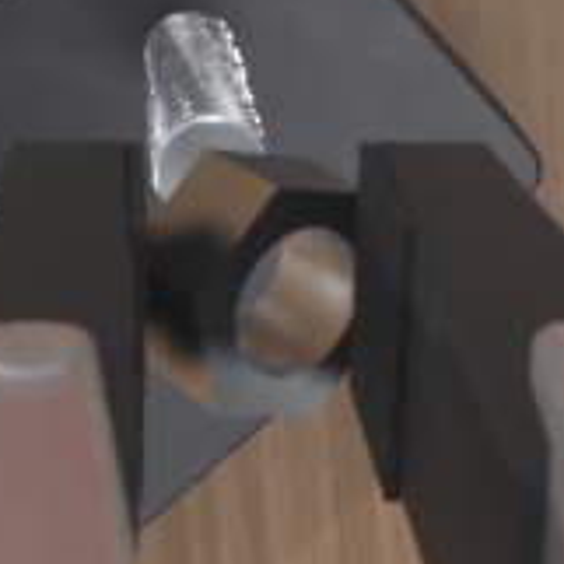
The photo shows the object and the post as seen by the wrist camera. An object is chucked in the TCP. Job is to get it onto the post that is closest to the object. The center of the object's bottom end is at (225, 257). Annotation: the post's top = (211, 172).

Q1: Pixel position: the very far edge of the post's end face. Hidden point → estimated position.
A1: (220, 225)

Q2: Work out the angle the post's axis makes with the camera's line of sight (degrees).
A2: 21

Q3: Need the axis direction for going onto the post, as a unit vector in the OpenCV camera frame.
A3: [-0.06, -0.18, 0.98]

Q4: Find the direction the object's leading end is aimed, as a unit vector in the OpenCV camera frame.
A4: [-0.59, -0.18, 0.79]

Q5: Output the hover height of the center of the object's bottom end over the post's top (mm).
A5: 16.6

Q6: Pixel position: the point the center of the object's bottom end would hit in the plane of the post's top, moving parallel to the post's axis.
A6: (210, 175)

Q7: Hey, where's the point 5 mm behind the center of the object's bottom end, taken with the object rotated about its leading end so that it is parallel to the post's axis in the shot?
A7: (230, 286)

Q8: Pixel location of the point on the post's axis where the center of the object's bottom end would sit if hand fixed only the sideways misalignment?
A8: (225, 253)

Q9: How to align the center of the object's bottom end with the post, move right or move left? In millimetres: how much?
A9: 0.1 mm right

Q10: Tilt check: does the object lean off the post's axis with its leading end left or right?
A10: left

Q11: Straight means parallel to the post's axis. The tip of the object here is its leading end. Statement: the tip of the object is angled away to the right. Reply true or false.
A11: false

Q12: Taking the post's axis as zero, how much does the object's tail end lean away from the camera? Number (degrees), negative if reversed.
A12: 9

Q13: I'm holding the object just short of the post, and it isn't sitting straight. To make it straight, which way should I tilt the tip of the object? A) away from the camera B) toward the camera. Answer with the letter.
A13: A

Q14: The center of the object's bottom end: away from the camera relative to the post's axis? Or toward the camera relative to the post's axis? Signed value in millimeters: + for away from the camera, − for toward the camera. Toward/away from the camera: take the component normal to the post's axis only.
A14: 0.3
